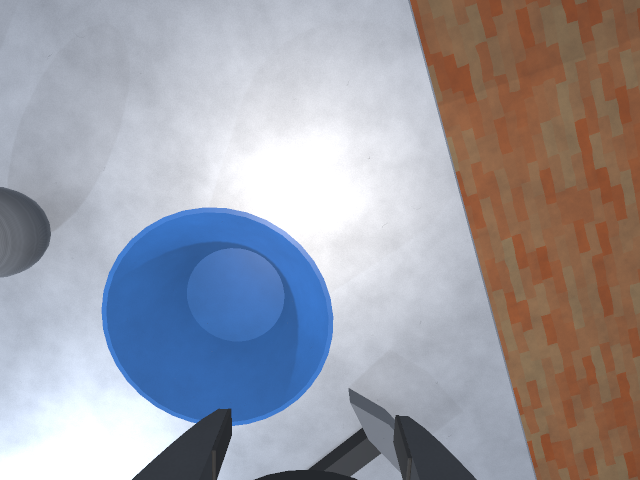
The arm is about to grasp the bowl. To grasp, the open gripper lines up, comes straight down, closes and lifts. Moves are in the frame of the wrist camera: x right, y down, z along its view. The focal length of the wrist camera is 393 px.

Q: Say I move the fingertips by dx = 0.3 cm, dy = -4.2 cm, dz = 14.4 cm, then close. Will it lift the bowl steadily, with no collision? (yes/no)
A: no

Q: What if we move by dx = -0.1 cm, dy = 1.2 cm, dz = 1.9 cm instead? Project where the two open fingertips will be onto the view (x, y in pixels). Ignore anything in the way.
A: [238, 429] and [382, 434]

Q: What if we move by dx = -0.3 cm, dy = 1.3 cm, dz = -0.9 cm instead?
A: [217, 469] and [389, 476]

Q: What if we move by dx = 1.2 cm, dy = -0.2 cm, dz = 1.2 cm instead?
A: [267, 403] and [417, 409]

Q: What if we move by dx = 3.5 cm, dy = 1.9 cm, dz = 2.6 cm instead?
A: [323, 438] and [461, 443]
